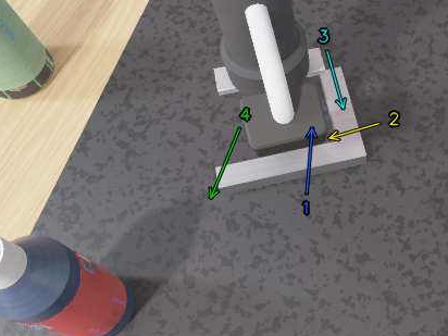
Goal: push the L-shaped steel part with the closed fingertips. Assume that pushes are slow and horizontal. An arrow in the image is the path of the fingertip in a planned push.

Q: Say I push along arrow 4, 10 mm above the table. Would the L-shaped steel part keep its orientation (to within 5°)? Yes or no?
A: No
